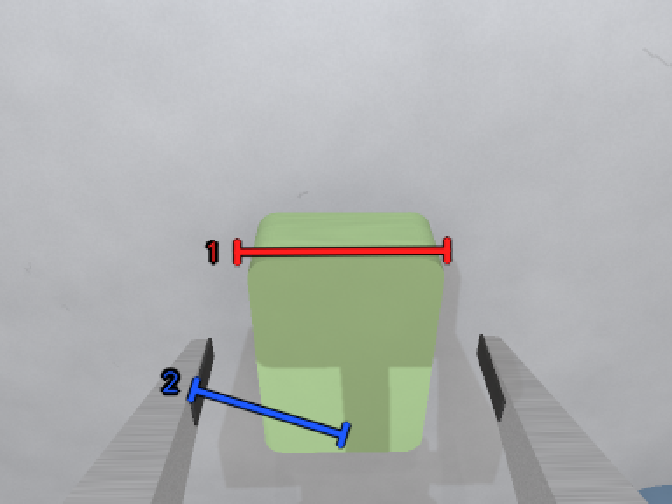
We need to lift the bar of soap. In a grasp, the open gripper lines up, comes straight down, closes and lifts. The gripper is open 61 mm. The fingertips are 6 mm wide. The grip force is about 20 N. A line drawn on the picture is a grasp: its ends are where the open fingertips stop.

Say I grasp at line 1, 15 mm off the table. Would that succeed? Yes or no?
Yes
